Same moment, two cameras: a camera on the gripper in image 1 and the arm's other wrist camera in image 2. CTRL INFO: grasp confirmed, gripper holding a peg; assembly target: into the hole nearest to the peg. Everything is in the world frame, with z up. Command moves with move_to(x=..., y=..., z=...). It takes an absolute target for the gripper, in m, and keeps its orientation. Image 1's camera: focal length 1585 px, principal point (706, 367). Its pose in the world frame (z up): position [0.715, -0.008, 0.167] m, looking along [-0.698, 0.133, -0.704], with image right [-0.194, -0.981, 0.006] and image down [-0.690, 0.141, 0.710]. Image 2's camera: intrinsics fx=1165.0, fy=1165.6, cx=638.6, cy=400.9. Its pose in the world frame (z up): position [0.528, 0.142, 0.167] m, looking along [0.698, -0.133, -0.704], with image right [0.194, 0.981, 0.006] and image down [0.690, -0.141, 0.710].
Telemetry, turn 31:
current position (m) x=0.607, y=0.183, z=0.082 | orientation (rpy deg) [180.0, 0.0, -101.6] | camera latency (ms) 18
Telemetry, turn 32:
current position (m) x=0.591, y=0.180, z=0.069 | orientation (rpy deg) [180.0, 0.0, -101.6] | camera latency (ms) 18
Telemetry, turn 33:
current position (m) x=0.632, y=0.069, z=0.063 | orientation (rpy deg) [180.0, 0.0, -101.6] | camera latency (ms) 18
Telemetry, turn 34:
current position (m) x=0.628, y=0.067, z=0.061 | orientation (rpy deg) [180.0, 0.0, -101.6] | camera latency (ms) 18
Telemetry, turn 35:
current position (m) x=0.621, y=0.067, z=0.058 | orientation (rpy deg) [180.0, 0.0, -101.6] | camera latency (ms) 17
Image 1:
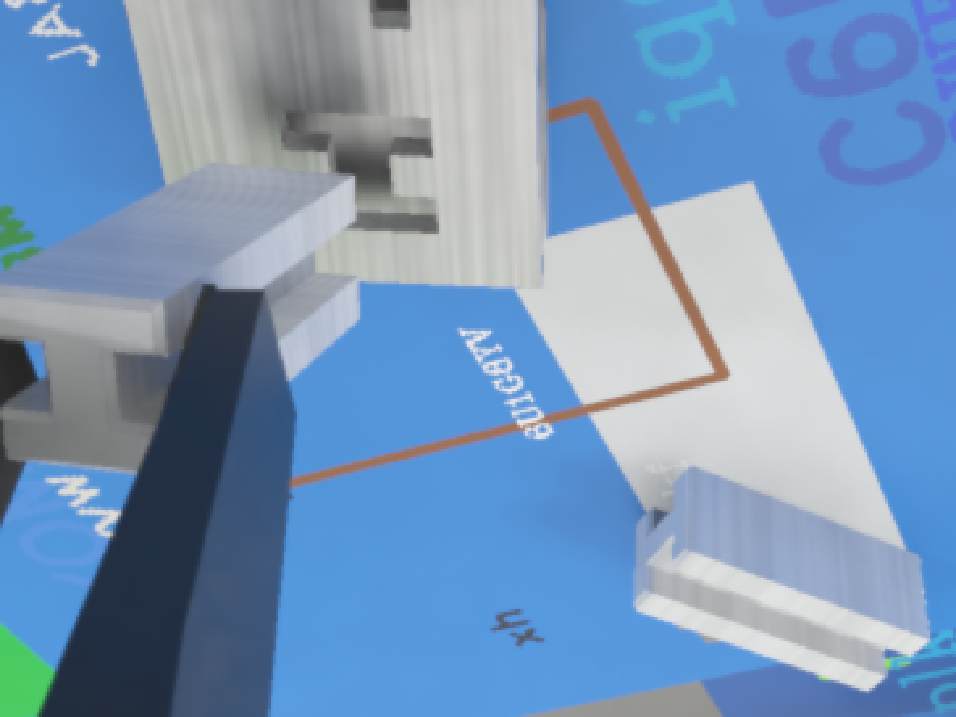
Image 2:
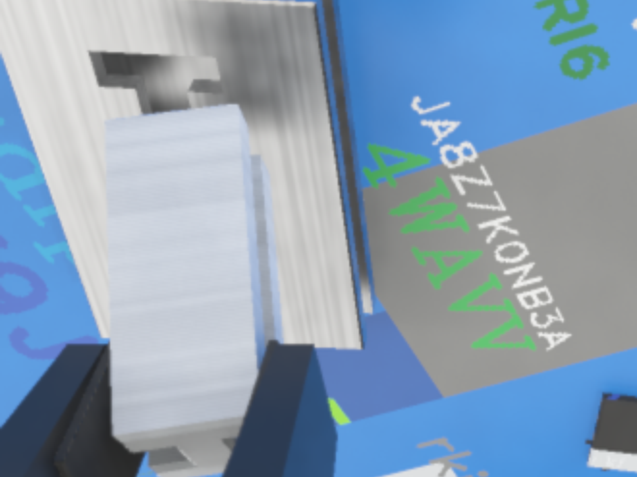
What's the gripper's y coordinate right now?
0.067
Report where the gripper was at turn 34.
x=0.628, y=0.067, z=0.061
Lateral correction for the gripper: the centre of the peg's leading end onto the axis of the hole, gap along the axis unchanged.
move_to(x=0.621, y=0.060, z=0.058)
